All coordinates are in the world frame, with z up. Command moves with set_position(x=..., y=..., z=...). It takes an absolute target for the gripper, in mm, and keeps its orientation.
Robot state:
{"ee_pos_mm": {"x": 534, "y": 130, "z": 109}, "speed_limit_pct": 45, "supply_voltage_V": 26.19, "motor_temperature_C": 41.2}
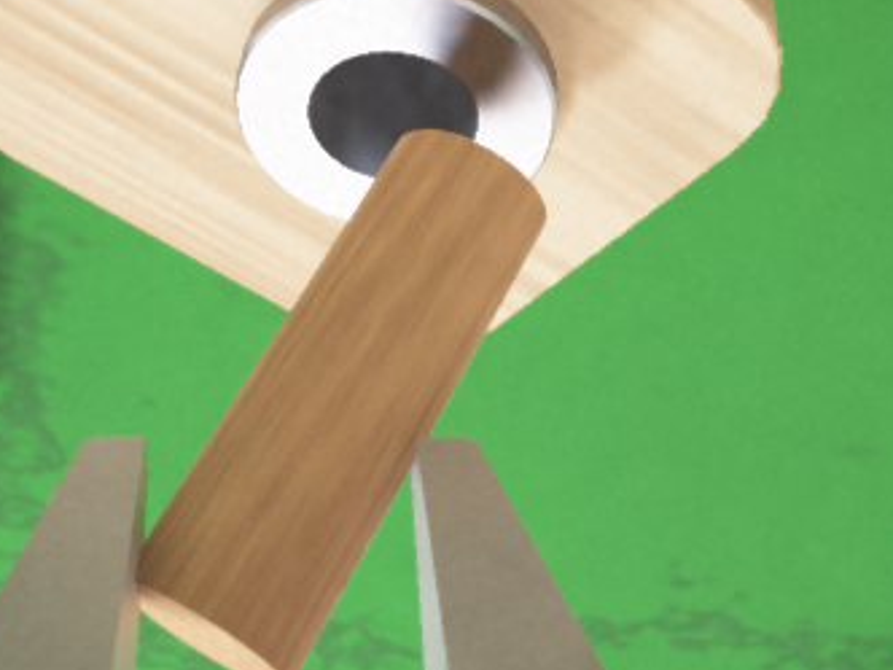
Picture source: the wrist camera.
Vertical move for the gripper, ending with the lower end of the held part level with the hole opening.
set_position(x=534, y=130, z=101)
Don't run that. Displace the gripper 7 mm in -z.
set_position(x=534, y=130, z=102)
